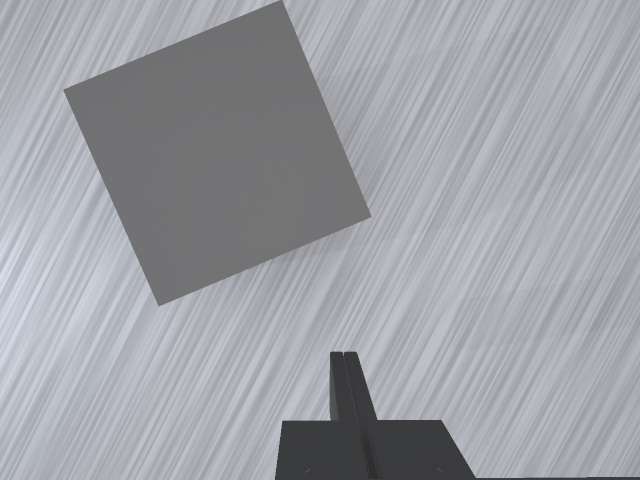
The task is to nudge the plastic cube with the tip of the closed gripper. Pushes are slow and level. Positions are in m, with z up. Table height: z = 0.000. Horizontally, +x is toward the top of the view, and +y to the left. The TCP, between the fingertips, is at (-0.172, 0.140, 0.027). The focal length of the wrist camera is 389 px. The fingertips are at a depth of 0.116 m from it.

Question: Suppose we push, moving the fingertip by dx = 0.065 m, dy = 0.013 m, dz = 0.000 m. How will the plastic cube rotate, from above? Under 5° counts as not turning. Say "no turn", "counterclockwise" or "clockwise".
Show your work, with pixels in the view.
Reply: The push goes from (342, 379) to (298, 160).
In the view, it goes mostly up.
The center of mass is at (240, 171).
The push's line passes right of the center of mass.
Pushing up, right of the center of mass, turns it counterclockwise.
Answer: counterclockwise
